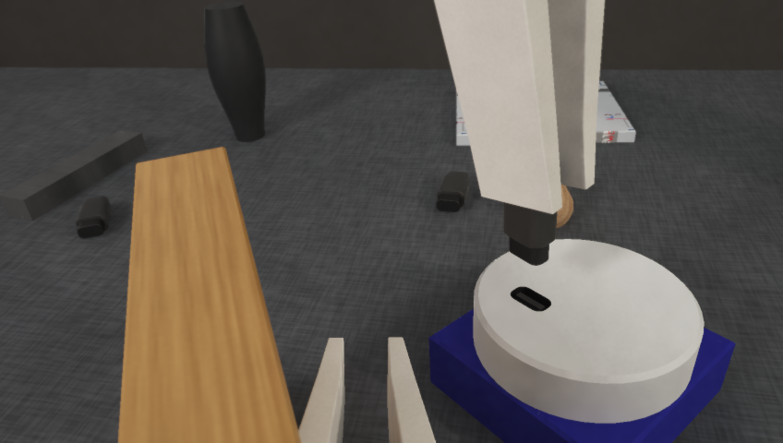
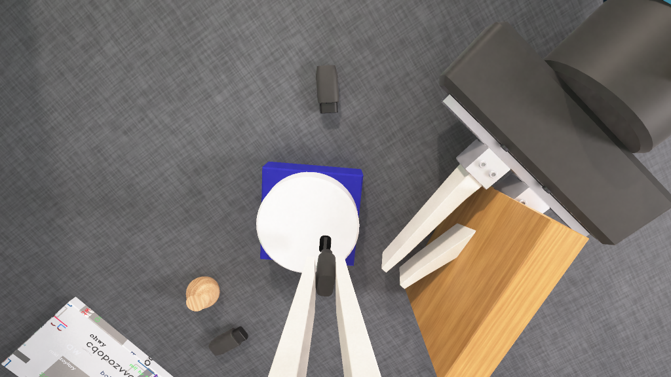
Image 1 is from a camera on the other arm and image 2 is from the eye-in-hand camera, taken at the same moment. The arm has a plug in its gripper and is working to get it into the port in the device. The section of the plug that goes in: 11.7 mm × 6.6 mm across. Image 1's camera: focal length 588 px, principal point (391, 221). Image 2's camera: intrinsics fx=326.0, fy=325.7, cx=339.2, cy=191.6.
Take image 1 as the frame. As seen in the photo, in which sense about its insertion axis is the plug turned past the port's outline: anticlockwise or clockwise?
clockwise
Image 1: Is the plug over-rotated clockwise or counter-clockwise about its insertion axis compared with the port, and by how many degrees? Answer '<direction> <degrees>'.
clockwise 5
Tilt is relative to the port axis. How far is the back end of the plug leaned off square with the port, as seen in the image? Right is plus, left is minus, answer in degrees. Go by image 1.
-2°
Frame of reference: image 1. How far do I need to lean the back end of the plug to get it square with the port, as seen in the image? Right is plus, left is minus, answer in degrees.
2°
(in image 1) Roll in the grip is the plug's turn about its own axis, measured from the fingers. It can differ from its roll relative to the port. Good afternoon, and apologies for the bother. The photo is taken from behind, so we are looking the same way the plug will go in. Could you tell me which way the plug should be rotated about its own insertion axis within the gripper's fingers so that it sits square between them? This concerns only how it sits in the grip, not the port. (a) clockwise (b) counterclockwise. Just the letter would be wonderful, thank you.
b
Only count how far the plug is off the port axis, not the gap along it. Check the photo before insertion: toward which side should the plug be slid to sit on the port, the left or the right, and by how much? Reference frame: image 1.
The right, 1.5 mm
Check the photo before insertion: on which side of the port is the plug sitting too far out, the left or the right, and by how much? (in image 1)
The left, 1.5 mm
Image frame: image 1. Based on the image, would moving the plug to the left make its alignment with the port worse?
Yes
